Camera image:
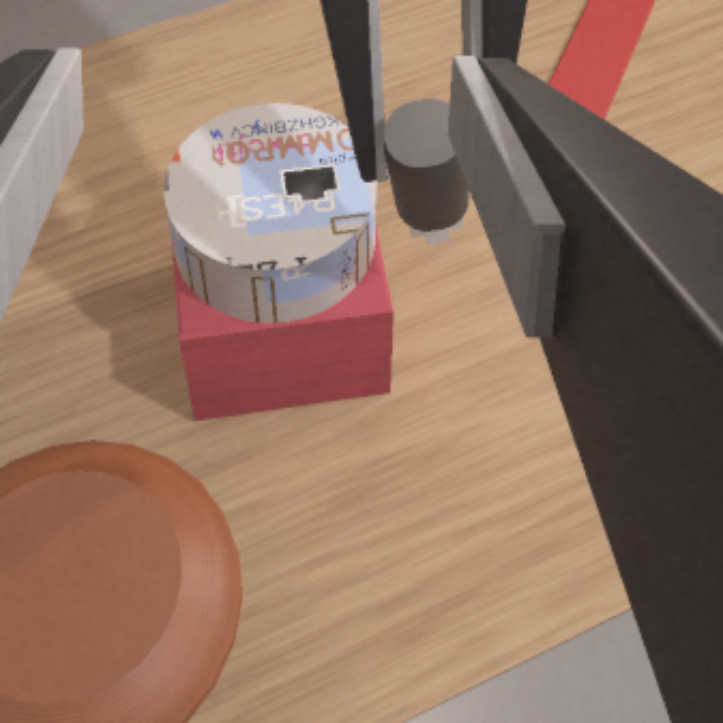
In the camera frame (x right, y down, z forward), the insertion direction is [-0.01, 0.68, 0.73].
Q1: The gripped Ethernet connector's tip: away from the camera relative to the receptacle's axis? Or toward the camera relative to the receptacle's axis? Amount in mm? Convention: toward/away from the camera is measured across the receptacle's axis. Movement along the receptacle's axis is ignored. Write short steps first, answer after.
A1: Leading end at (434, 219), receptacle at (310, 180)
Gap along the axis ≈ 11.3 mm
Pushed straight in, it lands at (432, 249)
Its miss has a component of 67.2 px toward the camera
Scale that way ≈ 3.45 px/mm
Offset = 67.2 / 3.45 = 19.5 mm
=> toward, 19.5 mm
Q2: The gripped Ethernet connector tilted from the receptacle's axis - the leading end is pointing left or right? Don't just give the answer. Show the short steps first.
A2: Leading end at (434, 219)
50 mm back along its center line: (425, 144)
If it were straight, that would be at (446, 61)
The difference has a component of 22.3 px left
At about 5.34 px/mm, that's 22.3 / 5.34 = 4.2 mm
Its tail end leans asin(4.2 / 50) = 5° that way, so its leading end points right
=> right
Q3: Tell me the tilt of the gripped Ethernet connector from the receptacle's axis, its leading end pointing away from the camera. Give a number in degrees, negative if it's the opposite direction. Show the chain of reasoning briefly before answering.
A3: If it were straight, the gripped Ethernet connector would be seen about 37° from end-on
It's seen about 16° from end-on
Its tail end leans 37 - 16 = 21° toward the camera, so its leading end points away from the camera
=> 21
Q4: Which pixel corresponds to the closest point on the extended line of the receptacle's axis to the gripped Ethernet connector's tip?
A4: (308, 150)
